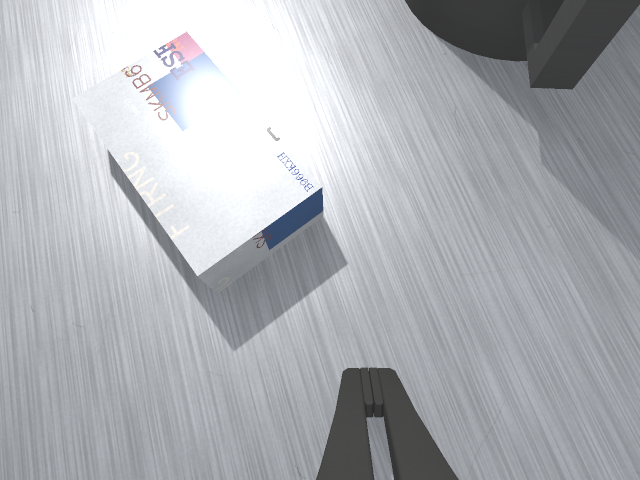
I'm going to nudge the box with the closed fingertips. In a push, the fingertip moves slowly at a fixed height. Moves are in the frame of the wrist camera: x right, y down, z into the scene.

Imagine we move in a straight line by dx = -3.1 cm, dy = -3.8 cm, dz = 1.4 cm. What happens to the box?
It slides along with almost no turn.

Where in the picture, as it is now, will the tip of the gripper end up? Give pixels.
(256, 231)

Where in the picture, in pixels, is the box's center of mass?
(201, 159)

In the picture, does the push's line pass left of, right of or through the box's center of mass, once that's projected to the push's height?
Through it

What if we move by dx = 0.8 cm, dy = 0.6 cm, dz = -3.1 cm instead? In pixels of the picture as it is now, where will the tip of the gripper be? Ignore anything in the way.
(429, 455)
